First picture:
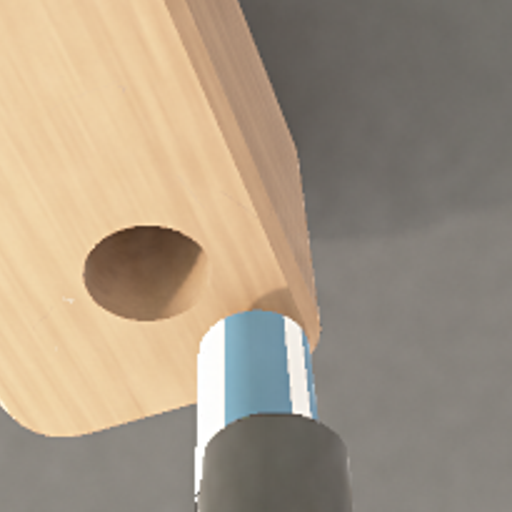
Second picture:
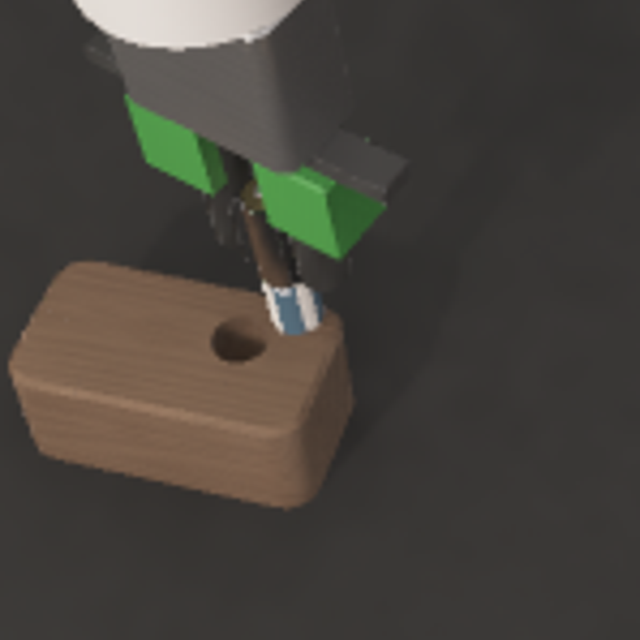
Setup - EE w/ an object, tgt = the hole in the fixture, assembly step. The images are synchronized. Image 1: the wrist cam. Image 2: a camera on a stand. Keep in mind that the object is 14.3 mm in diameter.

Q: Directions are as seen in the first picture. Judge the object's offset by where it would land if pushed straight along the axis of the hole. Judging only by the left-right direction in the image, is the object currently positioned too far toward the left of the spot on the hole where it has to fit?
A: No
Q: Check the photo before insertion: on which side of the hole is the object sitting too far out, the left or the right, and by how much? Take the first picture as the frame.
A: The right, 14 mm
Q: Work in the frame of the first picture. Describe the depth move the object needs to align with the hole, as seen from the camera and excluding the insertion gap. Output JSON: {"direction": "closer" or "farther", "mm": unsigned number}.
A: {"direction": "closer", "mm": 10}
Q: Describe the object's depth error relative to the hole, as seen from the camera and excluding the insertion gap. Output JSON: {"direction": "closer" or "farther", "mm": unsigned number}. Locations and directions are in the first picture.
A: {"direction": "farther", "mm": 10}
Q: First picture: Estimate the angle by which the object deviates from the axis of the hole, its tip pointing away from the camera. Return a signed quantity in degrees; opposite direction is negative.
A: 4
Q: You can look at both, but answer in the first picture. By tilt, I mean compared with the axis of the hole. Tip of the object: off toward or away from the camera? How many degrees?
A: Away, 4°
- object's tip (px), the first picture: (254, 351)
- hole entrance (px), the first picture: (147, 274)
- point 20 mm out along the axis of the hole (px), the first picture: (134, 423)
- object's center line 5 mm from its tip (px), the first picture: (256, 384)
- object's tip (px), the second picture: (298, 315)
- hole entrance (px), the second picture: (240, 339)
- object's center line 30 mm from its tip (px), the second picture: (279, 243)
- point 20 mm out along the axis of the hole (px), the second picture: (229, 294)
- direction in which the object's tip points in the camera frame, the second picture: [0.08, 0.70, 0.71]
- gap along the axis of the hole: 3 mm
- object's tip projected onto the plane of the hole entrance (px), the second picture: (300, 323)
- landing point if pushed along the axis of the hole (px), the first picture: (253, 329)
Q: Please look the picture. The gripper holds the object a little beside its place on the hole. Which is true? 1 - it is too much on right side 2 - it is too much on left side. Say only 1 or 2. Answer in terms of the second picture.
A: 1
